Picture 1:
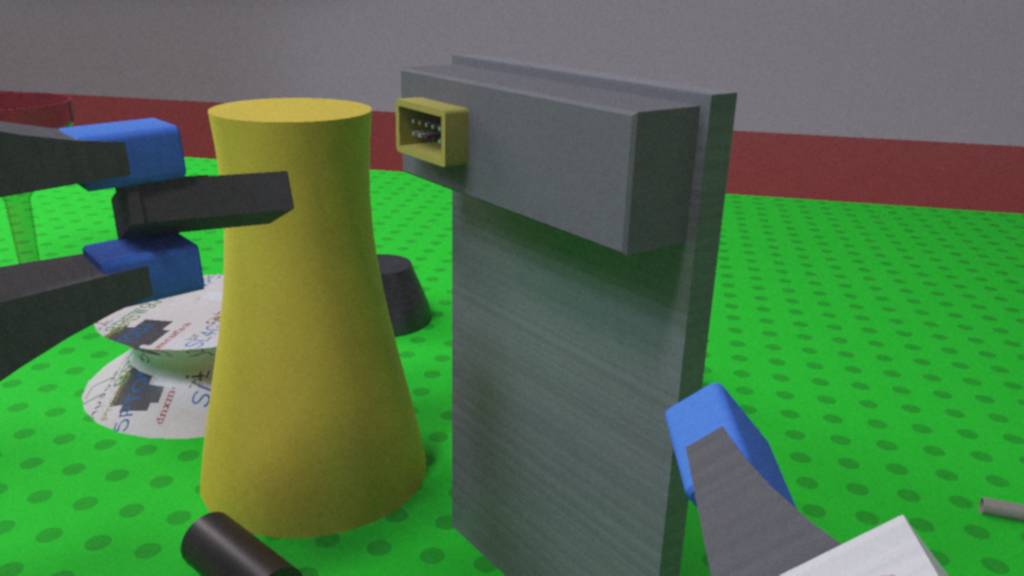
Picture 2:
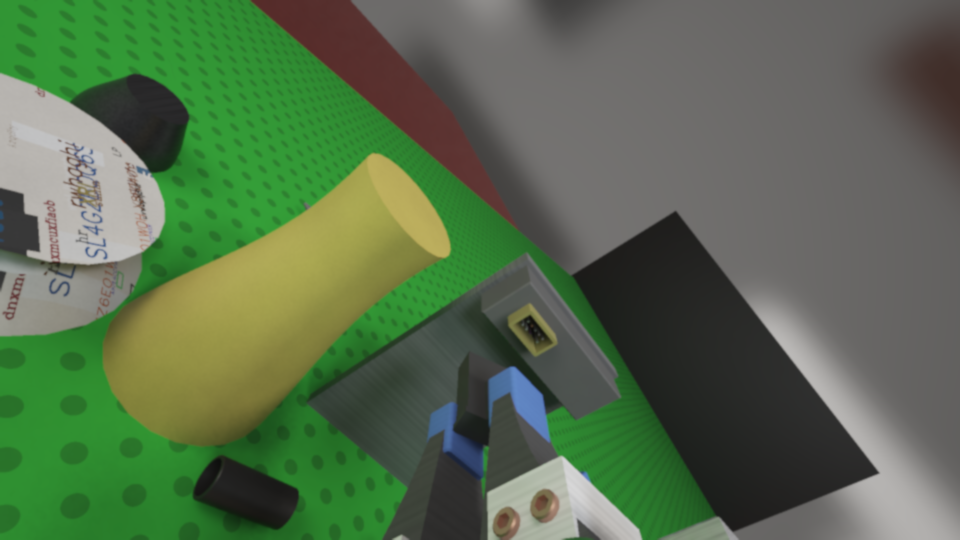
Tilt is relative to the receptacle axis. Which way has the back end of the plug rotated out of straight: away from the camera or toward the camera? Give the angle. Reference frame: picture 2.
Toward the camera, 3°
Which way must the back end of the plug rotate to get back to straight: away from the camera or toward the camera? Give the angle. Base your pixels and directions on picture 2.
Away from the camera, 3°
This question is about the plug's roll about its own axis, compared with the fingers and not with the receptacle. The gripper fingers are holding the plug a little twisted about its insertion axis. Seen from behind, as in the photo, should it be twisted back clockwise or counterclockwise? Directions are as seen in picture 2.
Clockwise
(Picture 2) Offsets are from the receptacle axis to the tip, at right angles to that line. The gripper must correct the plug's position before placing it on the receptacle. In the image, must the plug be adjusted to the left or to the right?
To the right
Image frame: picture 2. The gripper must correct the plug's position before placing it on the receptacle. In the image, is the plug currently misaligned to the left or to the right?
To the left
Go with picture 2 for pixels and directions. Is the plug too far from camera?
No
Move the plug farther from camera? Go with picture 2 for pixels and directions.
Yes
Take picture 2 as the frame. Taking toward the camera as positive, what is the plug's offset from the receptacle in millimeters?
5.4 mm
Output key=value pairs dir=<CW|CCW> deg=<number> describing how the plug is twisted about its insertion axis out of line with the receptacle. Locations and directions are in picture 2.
dir=CCW deg=25
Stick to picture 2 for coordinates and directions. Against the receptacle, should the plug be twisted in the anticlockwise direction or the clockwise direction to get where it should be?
clockwise
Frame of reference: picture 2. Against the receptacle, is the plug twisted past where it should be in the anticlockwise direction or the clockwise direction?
anticlockwise
